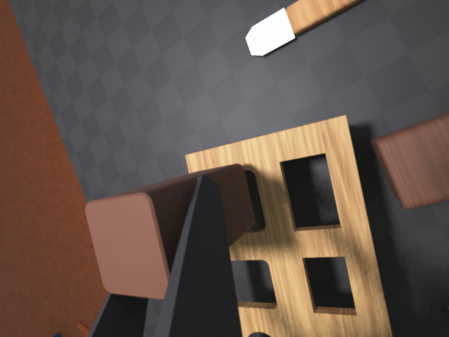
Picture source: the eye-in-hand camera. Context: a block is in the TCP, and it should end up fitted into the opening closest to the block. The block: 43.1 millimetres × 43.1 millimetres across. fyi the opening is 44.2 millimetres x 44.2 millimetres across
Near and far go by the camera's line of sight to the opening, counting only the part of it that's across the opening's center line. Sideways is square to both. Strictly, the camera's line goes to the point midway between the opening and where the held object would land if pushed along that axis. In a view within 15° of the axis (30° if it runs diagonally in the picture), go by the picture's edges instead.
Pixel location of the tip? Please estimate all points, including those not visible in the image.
(222, 197)
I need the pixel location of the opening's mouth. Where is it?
(232, 204)
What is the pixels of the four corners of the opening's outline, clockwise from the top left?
(199, 179), (253, 168), (267, 231), (212, 235)
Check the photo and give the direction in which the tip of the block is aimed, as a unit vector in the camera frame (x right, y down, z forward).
[0.48, -0.14, 0.86]
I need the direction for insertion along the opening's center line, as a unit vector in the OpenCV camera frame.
[0.43, -0.10, 0.90]
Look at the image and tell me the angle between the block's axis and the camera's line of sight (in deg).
33
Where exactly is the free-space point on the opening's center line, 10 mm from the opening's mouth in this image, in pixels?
(226, 207)
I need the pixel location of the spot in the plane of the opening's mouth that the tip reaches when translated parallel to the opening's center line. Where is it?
(227, 195)
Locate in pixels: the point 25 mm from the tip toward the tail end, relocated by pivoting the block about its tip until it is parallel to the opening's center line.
(204, 206)
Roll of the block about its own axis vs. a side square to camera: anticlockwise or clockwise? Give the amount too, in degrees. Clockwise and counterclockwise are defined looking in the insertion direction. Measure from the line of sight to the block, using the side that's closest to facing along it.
17° clockwise
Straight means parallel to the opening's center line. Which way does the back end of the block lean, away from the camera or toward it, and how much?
Away from the camera, 4 degrees.
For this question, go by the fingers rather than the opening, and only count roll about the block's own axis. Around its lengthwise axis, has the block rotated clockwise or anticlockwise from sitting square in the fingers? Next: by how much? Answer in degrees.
27° clockwise
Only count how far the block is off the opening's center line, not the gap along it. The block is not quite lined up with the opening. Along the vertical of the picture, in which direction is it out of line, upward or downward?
Upward
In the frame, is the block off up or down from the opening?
up
